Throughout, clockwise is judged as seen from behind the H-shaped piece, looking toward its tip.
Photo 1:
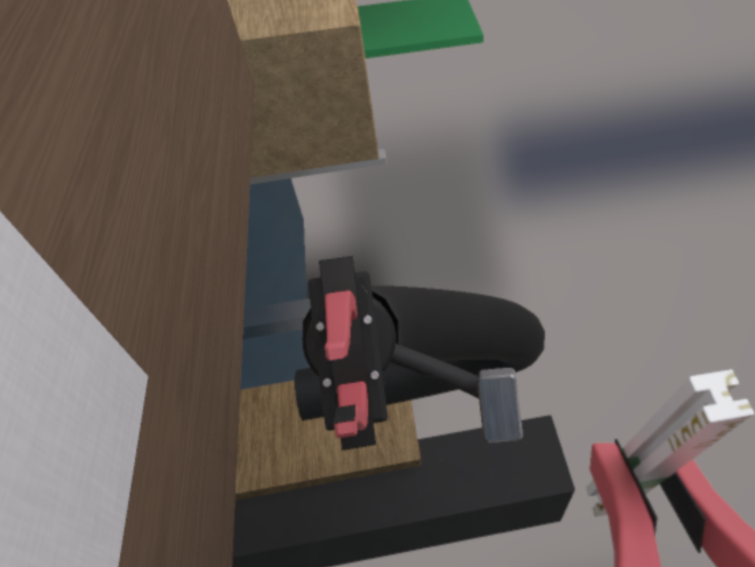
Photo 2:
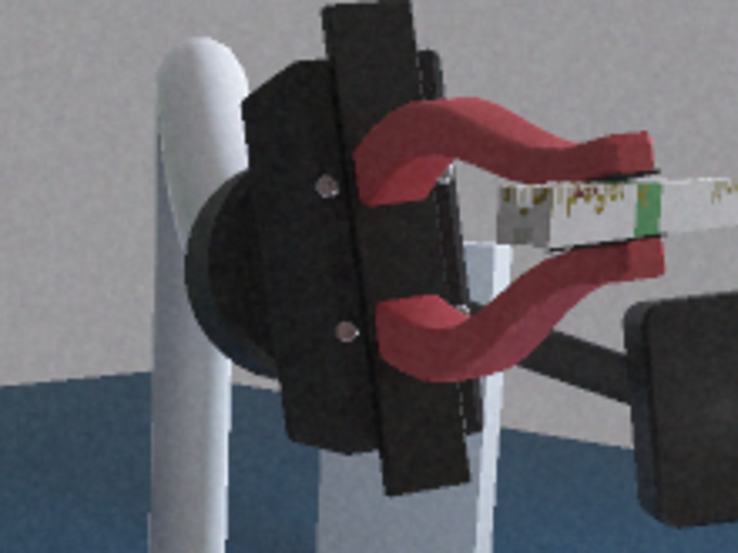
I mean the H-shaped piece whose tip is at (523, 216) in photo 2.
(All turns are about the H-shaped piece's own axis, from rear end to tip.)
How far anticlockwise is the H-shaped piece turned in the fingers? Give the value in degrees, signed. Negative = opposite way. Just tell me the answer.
+10.9
